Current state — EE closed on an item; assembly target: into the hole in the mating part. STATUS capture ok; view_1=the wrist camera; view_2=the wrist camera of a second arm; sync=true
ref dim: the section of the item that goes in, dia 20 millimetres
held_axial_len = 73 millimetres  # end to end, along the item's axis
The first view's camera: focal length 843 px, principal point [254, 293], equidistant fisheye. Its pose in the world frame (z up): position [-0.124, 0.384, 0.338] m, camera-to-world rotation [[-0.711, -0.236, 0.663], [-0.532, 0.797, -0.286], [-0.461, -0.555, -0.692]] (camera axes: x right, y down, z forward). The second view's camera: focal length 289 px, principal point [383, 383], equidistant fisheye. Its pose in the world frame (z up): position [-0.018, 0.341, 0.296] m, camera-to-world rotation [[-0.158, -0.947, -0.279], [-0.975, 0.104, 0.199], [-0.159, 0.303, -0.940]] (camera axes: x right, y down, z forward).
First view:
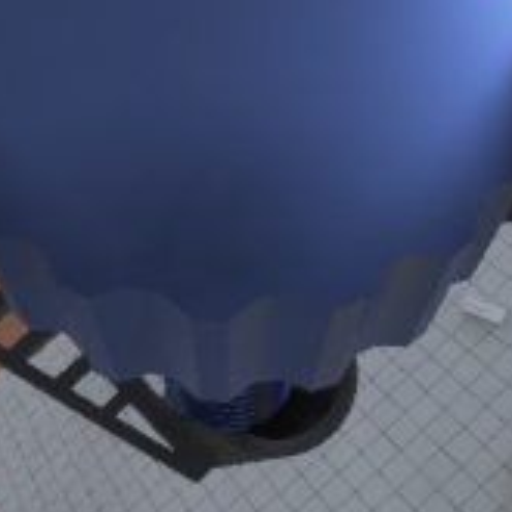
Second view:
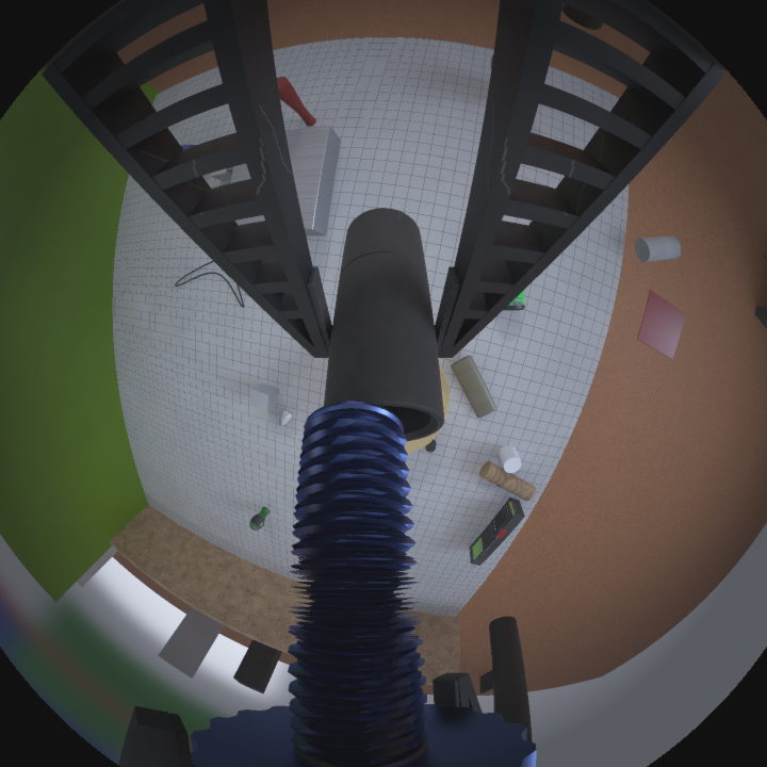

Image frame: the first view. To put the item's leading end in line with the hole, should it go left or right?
right

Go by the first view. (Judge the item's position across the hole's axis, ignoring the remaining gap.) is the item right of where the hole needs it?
no

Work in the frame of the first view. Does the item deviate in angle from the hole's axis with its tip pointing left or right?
right

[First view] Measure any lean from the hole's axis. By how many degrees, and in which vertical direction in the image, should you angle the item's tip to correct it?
12° up
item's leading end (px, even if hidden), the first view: [228, 369]
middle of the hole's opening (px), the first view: [277, 371]
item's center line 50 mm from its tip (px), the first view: [229, 184]
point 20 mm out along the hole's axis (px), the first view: [308, 350]
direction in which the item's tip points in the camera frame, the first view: [-0.03, 0.43, 0.90]
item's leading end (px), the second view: [354, 429]
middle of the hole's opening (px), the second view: [383, 427]
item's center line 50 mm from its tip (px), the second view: [358, 708]
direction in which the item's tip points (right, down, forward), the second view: [-0.04, -0.74, 0.67]
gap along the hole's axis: 2.4 mm
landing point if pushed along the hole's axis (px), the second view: [354, 418]
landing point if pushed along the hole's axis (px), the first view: [226, 371]
